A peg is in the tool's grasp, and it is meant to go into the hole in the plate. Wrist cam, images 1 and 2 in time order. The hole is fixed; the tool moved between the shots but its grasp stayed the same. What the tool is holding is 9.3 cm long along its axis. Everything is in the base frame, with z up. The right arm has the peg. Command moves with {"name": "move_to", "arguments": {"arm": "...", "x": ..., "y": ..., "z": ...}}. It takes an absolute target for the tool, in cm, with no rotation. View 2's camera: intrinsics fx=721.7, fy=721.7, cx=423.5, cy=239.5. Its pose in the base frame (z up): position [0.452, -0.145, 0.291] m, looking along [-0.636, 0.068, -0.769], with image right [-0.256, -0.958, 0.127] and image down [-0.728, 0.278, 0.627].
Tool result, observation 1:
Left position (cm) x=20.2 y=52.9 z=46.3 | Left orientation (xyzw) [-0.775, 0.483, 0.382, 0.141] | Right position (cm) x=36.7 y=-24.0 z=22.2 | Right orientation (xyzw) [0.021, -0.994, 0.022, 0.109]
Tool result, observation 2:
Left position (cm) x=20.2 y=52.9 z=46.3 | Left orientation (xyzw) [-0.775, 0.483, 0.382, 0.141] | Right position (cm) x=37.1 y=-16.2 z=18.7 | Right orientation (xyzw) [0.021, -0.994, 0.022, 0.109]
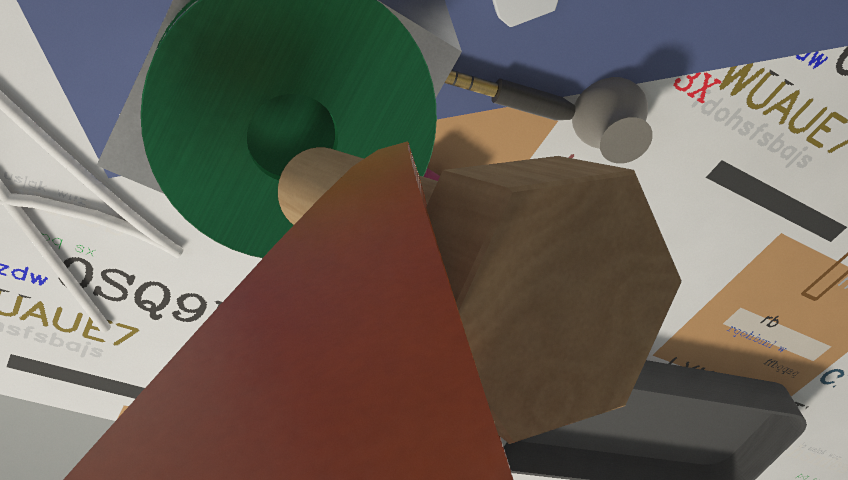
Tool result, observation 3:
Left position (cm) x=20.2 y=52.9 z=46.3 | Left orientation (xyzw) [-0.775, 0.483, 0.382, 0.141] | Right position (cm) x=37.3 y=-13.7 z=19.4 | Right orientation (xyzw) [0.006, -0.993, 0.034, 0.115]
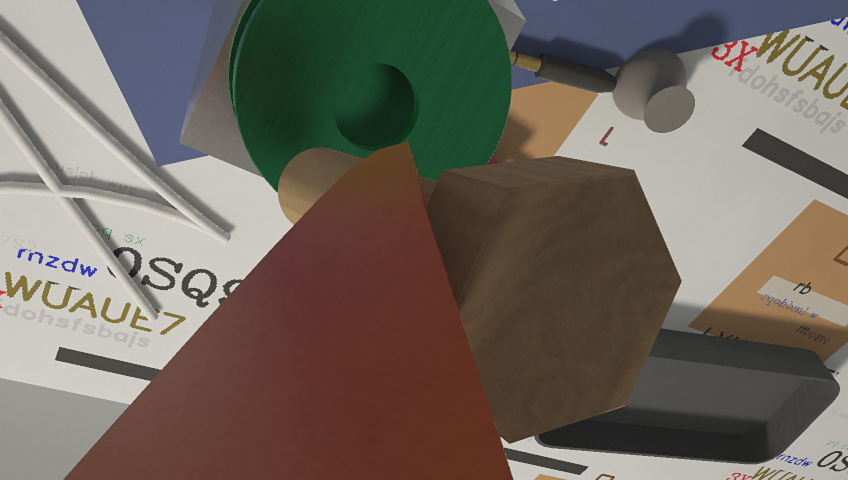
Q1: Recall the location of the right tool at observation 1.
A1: x=36.7 y=-24.0 z=22.2
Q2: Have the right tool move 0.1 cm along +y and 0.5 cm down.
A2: {"name": "move_to", "arguments": {"arm": "right", "x": 37.3, "y": -13.6, "z": 18.9}}
